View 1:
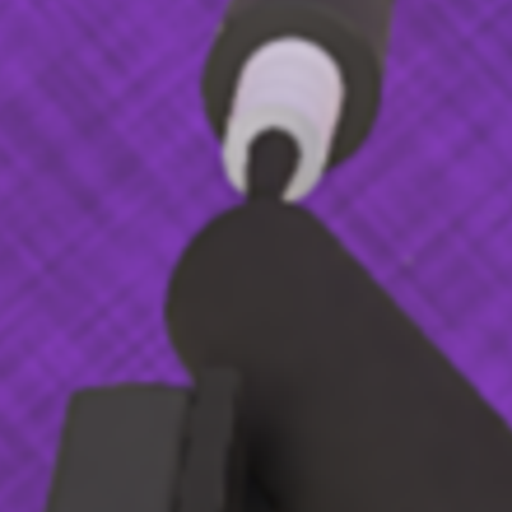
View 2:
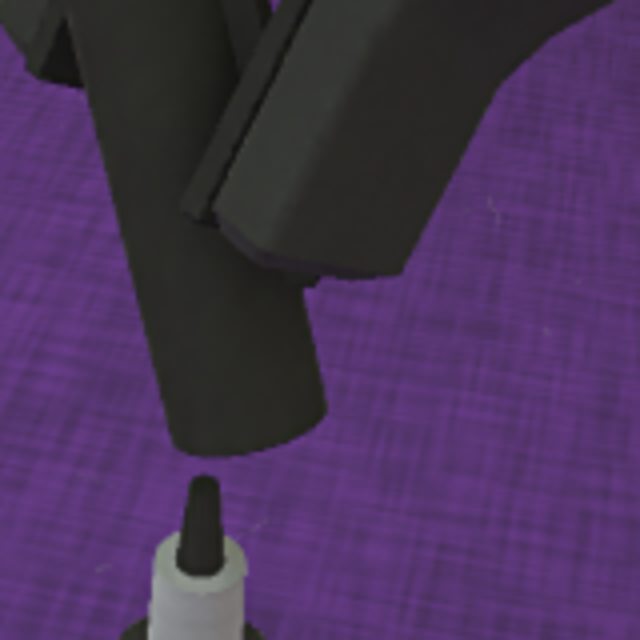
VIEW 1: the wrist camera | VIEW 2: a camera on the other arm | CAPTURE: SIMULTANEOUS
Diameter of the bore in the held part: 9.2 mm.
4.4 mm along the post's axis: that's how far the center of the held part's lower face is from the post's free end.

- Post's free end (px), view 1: [260, 203]
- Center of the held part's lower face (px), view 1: [253, 291]
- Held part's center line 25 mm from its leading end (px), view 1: [393, 474]
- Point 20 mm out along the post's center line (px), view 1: [223, 344]
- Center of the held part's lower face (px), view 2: [250, 426]
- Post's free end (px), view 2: [204, 485]
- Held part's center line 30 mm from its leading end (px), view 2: [166, 66]
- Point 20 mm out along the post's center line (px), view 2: [215, 287]
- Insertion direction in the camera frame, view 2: [0.00, 0.83, 0.56]
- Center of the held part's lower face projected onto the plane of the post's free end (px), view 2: [247, 466]
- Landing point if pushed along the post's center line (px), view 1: [260, 262]
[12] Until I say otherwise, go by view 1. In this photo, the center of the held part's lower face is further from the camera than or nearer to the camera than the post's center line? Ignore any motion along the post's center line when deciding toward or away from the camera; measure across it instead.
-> Further
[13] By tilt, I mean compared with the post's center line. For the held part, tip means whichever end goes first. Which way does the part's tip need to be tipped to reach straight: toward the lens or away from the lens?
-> Toward the lens, by 8°.
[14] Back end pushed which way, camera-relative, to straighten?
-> Away from the camera.
